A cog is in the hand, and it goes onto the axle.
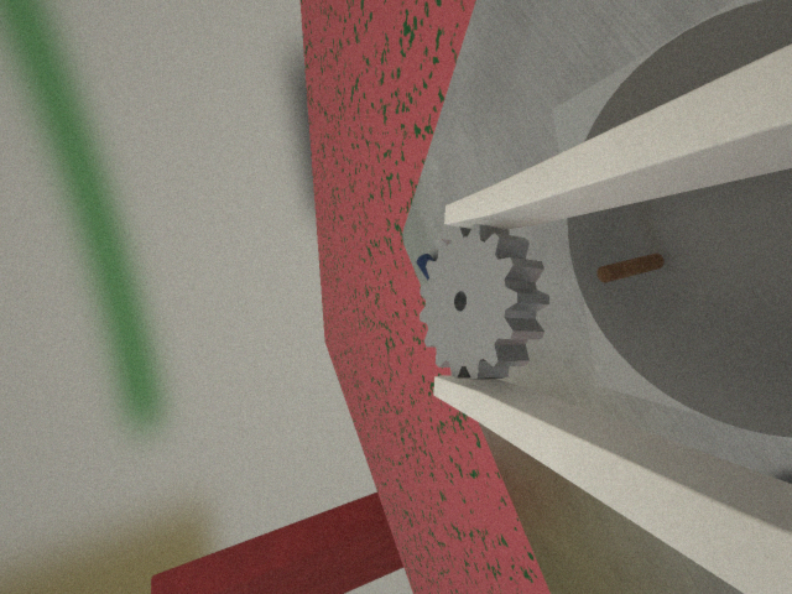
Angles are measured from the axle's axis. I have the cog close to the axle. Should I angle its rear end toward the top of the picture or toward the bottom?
Bottom
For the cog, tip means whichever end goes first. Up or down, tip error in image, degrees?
Down 14°
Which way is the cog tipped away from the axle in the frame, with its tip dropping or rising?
dropping
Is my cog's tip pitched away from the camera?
Yes.
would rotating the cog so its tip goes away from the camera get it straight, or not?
no
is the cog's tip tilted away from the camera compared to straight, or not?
yes
